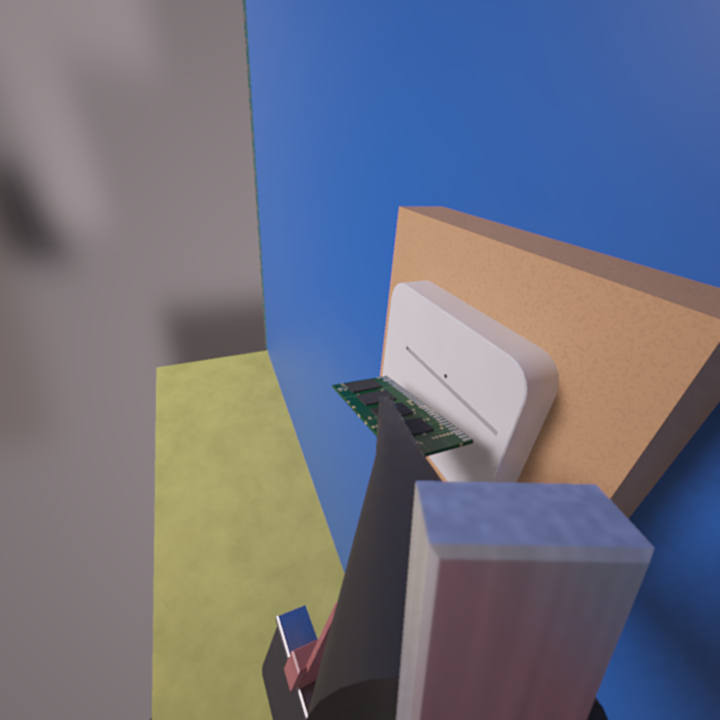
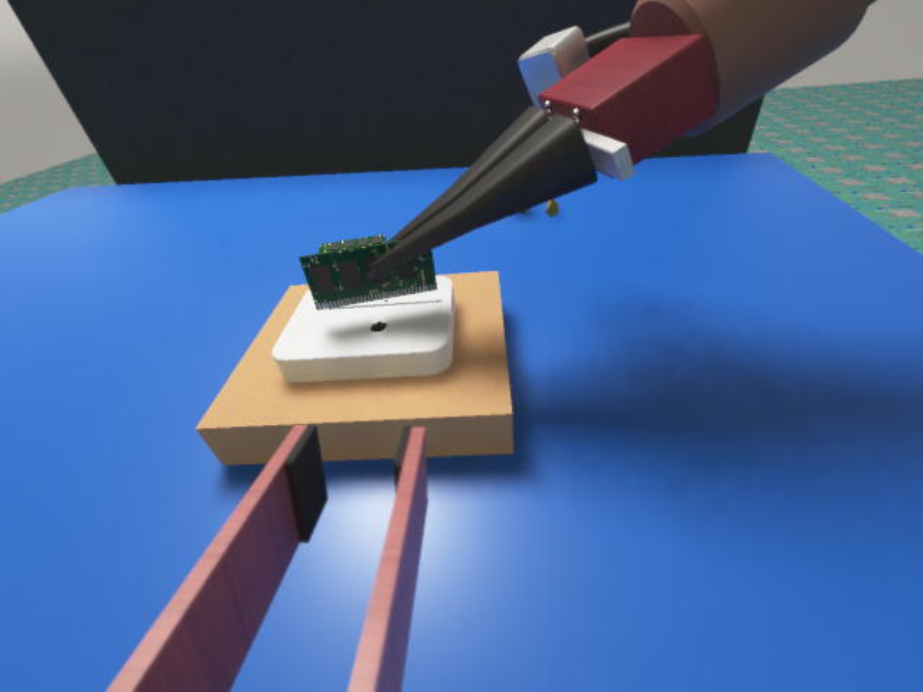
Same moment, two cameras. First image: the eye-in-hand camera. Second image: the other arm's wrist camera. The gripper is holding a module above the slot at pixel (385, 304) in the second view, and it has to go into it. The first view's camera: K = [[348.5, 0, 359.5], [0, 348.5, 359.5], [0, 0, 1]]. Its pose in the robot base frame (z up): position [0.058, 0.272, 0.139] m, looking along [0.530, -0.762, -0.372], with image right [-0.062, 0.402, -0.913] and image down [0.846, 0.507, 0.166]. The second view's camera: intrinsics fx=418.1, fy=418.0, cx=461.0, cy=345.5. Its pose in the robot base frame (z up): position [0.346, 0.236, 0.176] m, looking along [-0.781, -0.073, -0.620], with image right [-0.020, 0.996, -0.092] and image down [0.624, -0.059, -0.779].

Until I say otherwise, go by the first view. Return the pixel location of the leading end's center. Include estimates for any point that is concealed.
(422, 403)

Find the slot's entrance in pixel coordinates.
(444, 383)

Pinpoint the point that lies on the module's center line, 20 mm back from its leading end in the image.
(382, 411)

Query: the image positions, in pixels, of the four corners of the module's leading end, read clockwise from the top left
(388, 376), (471, 437), (471, 441), (388, 379)

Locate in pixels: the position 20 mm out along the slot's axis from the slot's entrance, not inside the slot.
(404, 392)

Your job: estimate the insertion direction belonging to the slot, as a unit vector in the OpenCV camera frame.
[0.91, -0.17, 0.37]

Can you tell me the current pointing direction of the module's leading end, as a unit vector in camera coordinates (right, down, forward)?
[0.91, -0.13, 0.39]

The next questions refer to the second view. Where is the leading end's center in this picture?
(378, 299)

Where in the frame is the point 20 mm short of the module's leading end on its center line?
(370, 265)

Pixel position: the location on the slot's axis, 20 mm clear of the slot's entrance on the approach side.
(377, 273)

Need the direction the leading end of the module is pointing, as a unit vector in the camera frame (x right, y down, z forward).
[0.09, 0.80, 0.59]

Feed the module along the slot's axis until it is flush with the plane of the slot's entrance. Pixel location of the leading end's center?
(381, 313)

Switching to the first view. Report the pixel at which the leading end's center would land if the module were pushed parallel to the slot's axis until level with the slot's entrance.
(439, 398)

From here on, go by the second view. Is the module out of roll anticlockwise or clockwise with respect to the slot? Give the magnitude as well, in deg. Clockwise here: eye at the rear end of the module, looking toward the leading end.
12 deg anticlockwise

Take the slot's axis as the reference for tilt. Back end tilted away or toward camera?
away

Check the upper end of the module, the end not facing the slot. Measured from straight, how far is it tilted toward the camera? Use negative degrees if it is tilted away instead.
-2°

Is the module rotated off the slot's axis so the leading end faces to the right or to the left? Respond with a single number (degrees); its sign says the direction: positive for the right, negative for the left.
-1

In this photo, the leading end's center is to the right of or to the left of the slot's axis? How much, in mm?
3.0 mm left

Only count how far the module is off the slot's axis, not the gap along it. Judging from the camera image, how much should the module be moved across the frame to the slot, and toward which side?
3.0 mm toward the right

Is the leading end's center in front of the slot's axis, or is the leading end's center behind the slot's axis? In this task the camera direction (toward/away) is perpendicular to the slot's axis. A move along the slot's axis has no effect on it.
In front

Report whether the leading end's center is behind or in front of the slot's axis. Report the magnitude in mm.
8.4 mm in front

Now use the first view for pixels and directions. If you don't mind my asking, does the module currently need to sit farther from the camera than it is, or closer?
closer

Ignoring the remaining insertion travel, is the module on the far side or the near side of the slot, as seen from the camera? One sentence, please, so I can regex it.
It is on the far side.

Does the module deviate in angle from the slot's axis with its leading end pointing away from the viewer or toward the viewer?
Away

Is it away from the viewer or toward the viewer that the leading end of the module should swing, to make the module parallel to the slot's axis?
Toward
